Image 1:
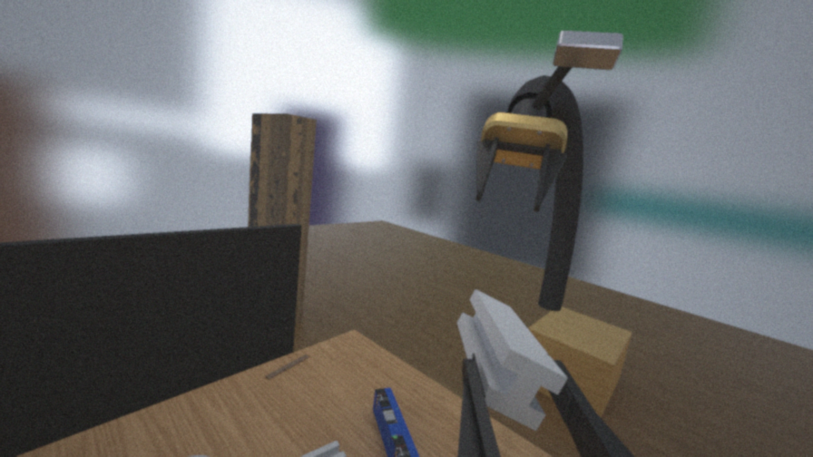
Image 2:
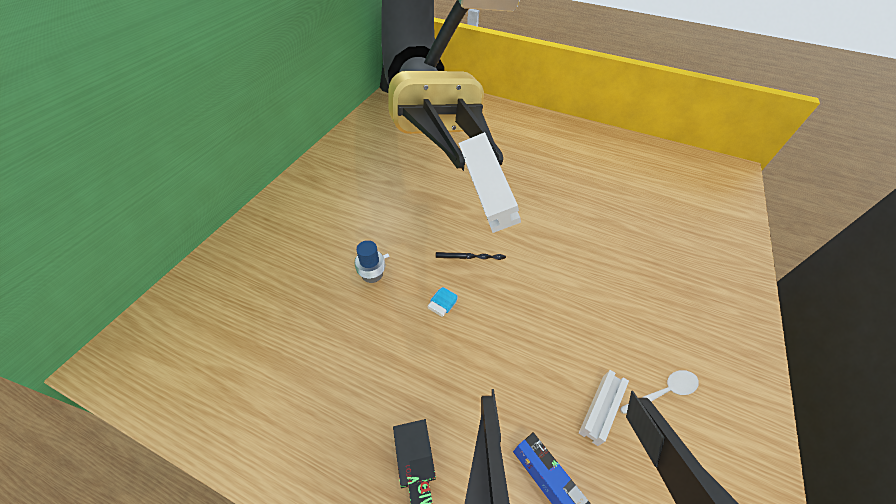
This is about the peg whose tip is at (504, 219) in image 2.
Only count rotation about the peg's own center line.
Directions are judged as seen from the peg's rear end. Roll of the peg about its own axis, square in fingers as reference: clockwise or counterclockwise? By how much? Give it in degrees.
Clockwise, 26.5°
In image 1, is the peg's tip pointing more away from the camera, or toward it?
Away
